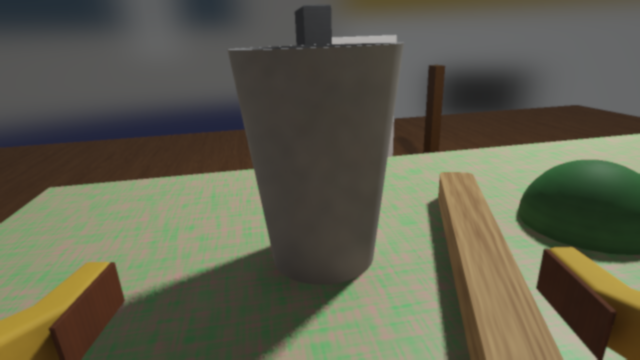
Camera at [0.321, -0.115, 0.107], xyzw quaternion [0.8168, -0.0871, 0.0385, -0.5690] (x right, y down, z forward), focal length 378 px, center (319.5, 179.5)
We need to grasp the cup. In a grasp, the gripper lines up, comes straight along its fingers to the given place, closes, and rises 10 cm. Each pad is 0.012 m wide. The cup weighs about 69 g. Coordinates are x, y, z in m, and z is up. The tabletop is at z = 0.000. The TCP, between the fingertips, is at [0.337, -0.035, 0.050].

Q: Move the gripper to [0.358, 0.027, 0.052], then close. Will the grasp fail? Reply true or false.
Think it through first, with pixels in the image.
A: Open fingertips: [219, 183] and [478, 175]
Their height above the table: 0.052 m
Way in: clear.
The fingers overlap it by 0.005 m from their tips.
They only catch its edge, so the first finger pushes it aside.
Answer: true

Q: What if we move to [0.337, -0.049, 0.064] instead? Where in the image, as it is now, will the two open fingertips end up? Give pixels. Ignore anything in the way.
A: [85, 266] and [600, 251]

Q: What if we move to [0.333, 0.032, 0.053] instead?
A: [158, 183] and [416, 174]
